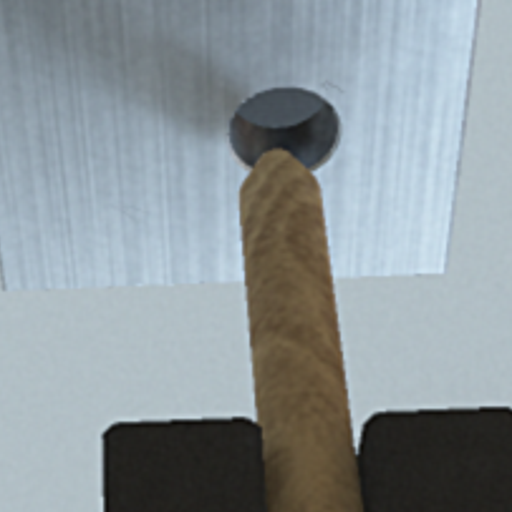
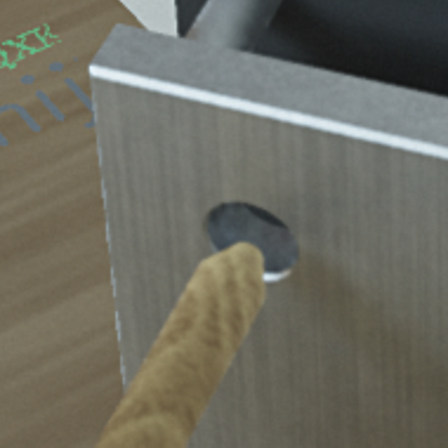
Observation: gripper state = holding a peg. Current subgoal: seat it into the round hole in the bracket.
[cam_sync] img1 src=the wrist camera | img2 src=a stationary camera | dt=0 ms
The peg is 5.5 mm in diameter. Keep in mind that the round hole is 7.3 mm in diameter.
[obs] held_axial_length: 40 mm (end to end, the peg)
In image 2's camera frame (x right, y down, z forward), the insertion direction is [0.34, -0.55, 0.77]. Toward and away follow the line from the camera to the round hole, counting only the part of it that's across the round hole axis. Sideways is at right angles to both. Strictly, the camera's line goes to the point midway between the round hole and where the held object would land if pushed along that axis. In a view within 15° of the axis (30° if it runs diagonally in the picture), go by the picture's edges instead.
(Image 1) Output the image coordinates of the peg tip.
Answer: [276, 163]
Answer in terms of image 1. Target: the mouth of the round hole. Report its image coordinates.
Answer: [283, 134]
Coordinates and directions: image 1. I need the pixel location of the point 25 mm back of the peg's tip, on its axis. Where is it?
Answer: [306, 447]
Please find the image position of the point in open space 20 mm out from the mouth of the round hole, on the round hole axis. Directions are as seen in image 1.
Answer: [306, 346]
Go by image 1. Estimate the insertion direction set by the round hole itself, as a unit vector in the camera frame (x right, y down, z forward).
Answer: [-0.05, -0.77, 0.63]
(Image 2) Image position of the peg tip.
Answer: [247, 254]
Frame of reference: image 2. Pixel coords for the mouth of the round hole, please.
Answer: [250, 241]
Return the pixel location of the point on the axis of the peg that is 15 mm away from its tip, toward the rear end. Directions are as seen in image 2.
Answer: [166, 399]
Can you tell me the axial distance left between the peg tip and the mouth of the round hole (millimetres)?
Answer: 2.0 mm
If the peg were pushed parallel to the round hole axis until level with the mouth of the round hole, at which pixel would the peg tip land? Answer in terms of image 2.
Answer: [258, 235]
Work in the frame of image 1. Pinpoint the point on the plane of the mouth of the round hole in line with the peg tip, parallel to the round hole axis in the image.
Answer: [274, 143]
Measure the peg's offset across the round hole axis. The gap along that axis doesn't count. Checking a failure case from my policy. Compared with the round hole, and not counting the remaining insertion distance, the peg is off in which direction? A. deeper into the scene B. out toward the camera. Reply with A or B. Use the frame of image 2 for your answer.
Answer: B
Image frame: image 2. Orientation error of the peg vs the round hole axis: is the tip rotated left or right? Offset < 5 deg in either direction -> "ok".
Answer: ok
